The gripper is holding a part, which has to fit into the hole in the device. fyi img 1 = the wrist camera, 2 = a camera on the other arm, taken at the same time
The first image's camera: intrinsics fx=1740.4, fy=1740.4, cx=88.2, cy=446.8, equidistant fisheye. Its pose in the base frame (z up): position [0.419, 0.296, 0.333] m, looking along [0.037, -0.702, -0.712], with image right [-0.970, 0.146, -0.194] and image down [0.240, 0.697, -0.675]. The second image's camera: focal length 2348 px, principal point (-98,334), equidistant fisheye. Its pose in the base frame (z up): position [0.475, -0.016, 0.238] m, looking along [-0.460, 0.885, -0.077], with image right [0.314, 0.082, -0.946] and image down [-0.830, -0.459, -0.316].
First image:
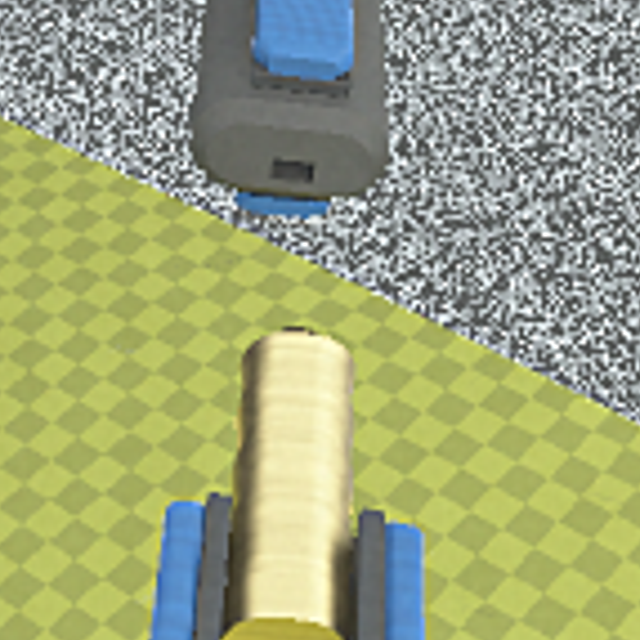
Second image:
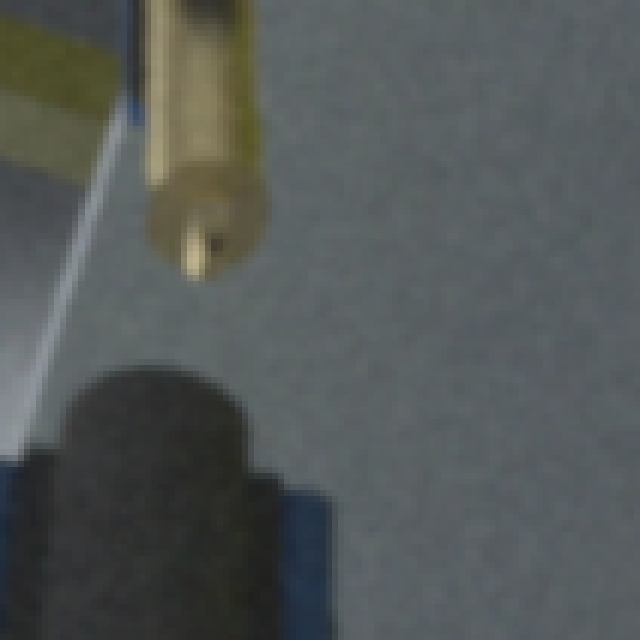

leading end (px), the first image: (299,332)
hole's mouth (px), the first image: (292,171)
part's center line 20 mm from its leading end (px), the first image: (293,456)
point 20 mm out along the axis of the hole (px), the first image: (289,275)
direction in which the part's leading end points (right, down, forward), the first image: [0.12, -0.68, 0.73]
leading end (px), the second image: (209,266)
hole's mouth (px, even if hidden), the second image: (168,474)
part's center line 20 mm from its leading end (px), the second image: (205,119)
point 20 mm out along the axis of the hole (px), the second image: (176,298)
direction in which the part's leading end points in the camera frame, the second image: [-0.08, 0.68, -0.73]
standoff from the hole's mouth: 26.3 mm
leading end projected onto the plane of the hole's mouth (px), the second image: (202,494)
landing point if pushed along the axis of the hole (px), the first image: (302,190)

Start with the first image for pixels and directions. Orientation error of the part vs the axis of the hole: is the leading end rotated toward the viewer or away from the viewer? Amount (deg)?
2 degrees away

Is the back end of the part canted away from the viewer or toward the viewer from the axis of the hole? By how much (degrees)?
2 degrees toward

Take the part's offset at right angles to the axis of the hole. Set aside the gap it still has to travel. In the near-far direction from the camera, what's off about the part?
It's too far from the camera.

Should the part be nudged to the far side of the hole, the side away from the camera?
No

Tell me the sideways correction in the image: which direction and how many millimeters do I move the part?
Left, 1.3 mm

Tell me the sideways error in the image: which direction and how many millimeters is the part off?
Right, 1.3 mm

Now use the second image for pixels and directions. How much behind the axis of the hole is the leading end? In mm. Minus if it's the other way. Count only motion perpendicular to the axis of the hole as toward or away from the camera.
1.9
